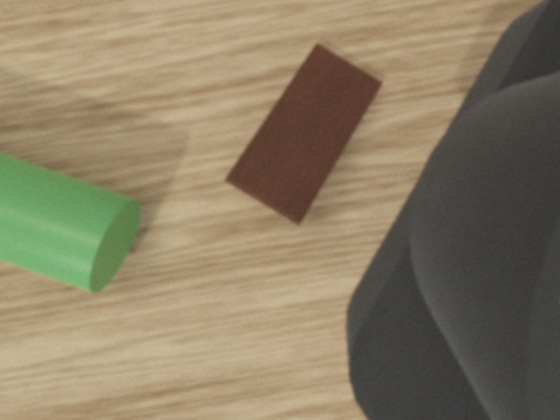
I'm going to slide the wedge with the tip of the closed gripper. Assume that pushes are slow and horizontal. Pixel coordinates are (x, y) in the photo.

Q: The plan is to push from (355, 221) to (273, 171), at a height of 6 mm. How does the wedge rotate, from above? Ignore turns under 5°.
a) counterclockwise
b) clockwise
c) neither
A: b
